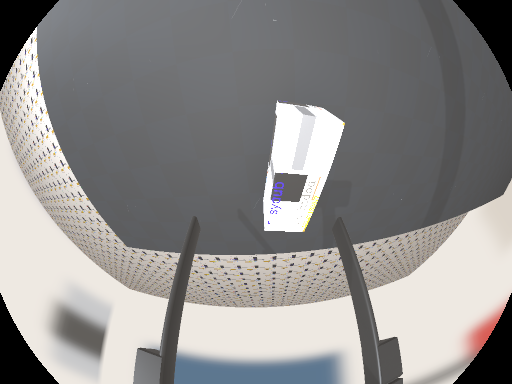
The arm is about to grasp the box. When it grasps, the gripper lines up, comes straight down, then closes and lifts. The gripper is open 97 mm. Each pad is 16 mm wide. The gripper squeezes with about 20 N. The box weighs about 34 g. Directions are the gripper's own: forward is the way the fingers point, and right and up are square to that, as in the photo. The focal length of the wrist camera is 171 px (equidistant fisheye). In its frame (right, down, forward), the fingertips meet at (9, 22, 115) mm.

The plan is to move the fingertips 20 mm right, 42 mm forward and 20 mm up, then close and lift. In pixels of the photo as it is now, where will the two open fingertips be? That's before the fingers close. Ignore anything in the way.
(231, 165) and (344, 169)

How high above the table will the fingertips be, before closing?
12 mm

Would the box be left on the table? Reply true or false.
false

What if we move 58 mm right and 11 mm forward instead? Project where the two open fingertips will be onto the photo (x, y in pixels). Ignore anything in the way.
(281, 212) and (383, 210)

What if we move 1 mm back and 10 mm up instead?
(195, 213) and (339, 214)
